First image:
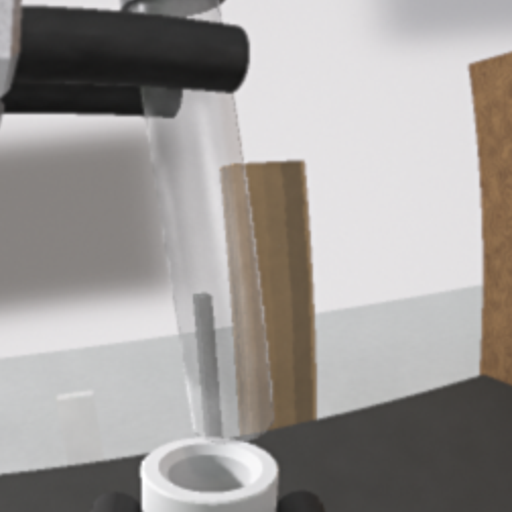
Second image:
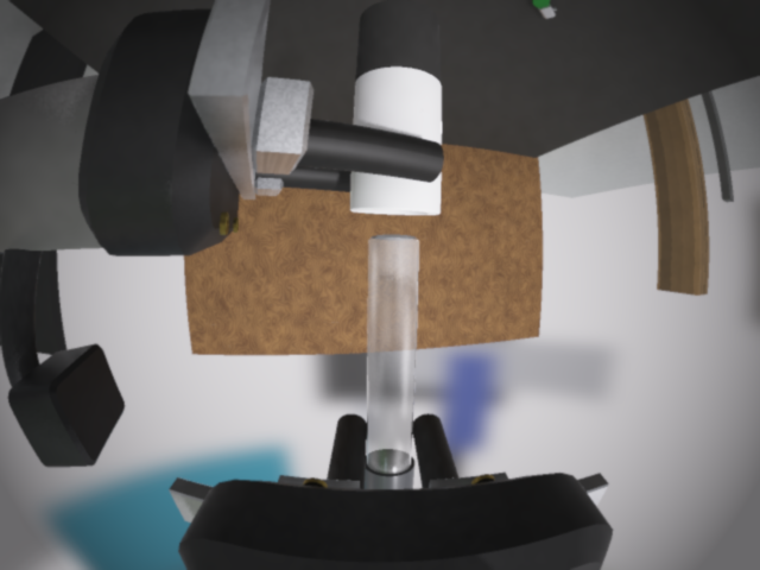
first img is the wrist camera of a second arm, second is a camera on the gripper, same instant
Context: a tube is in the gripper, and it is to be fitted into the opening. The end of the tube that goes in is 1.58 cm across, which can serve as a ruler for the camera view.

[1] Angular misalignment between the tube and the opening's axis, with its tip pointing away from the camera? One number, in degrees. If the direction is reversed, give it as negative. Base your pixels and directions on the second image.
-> 9.0

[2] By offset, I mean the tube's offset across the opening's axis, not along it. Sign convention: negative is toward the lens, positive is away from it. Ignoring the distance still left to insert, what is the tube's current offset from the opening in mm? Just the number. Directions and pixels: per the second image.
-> 5.0

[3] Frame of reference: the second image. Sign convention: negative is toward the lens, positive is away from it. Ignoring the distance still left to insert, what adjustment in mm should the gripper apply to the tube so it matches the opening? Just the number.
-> -5.0

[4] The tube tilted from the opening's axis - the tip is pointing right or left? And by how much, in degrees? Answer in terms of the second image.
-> Left, 1.3°

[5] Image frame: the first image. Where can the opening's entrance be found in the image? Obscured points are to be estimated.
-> (210, 465)

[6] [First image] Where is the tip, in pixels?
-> (234, 425)

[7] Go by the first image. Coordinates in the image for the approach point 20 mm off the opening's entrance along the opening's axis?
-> (212, 369)

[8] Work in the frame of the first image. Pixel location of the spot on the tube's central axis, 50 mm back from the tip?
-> (198, 161)

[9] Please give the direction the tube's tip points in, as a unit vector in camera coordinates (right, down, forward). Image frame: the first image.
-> [0.15, 0.97, 0.20]

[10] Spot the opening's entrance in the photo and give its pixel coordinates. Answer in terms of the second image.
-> (394, 212)

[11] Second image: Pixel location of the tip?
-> (393, 237)

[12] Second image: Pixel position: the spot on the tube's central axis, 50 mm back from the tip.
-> (390, 390)

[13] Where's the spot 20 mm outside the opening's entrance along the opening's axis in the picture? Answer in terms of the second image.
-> (392, 278)

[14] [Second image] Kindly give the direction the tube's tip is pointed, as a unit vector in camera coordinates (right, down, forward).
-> [0.01, -1.00, -0.02]

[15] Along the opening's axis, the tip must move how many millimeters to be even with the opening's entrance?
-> 7.8 mm

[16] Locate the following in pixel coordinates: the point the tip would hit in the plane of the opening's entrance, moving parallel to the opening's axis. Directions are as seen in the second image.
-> (394, 213)

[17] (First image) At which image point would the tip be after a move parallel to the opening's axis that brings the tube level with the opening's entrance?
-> (232, 461)

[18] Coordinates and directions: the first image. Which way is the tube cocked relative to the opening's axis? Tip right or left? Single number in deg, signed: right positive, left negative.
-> 8.5
